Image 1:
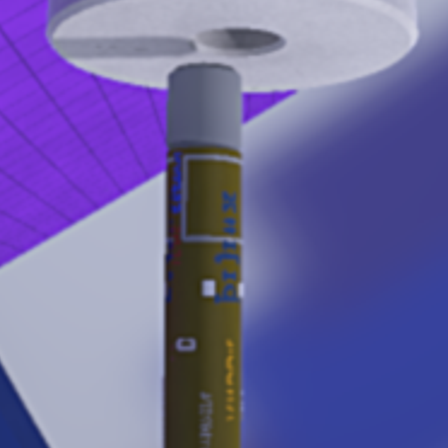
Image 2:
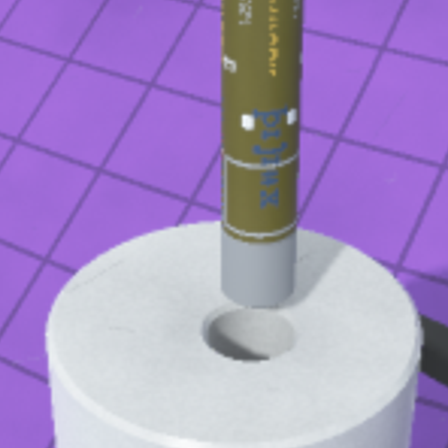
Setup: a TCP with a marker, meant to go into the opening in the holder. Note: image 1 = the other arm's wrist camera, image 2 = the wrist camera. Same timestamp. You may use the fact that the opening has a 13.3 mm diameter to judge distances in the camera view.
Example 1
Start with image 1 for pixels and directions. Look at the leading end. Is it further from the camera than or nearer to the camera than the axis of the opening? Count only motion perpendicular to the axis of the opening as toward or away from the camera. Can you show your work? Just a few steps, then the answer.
Image 1: leading end at [204, 70], opening at [236, 42]
Image 2: leading end at [257, 290], opening at [251, 330]
Let g be the gap along the axis, d the offset away from image 1's camera, and s the offset to the right in image 1
s ≈ -4.9 mm
In image 1 it looks 4.2 mm out along the axis: 0.96 g + 0.29 d = 4.2
In image 2 it looks 0.9 mm across the axis (right is positive): -0.86 d - 0.51 s = 0.9
Solving: g = 3.8 mm, d = 1.9 mm
So: Further
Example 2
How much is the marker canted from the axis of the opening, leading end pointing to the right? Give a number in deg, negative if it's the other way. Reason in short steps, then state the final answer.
Leading end at [204, 70]
50 mm back along its center line: [202, 406]
If it were straight, that would be at [201, 407]
The difference has a component of 0.2 px to the right
At about 6.95 px/mm, that's 0.2 / 6.95 = 0.0 mm
Its tail end leans asin(0.0 / 50) = 0° that way
So: 0
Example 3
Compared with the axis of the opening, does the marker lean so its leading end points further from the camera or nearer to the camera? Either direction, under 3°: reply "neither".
neither
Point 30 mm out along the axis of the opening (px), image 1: [236, 242]
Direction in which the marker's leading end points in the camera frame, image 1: [0.00, -0.96, 0.28]
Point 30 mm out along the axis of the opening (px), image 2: [253, 163]
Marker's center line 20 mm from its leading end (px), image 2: [259, 181]
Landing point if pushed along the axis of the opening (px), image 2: [257, 309]
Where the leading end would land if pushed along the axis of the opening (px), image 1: [204, 46]
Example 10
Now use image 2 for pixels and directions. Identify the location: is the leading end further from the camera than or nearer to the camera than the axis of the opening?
Further
